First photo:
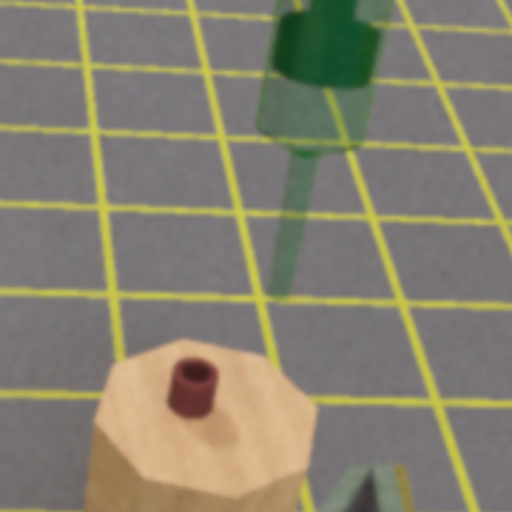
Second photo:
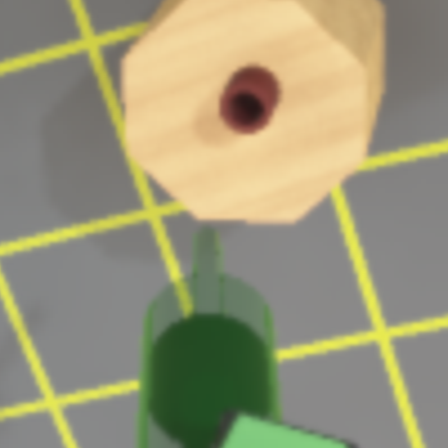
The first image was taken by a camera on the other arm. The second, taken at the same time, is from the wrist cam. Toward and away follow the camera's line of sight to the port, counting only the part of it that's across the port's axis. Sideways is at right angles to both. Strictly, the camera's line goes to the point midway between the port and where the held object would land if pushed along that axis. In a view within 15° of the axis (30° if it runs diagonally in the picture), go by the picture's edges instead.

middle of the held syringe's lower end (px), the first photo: (278, 296)
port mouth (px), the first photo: (195, 372)
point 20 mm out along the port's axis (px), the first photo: (214, 268)
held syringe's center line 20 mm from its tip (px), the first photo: (303, 164)
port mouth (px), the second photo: (245, 108)
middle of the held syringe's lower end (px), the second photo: (207, 237)
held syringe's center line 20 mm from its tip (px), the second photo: (208, 312)
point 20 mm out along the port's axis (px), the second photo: (217, 170)
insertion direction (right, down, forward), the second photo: [0.03, -0.57, 0.82]
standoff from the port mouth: 18.8 mm
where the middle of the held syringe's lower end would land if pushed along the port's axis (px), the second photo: (234, 175)
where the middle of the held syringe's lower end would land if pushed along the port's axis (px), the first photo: (256, 393)
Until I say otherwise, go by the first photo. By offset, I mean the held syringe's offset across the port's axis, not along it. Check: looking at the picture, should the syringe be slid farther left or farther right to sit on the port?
Farther left
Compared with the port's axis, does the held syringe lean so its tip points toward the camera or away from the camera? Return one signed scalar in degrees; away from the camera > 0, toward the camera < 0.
-11
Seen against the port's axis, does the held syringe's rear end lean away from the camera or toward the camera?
away
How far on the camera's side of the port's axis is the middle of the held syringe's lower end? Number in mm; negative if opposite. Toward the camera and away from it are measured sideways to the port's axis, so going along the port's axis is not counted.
+2.0
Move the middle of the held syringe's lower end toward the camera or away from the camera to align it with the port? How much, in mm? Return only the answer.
2.0 mm away
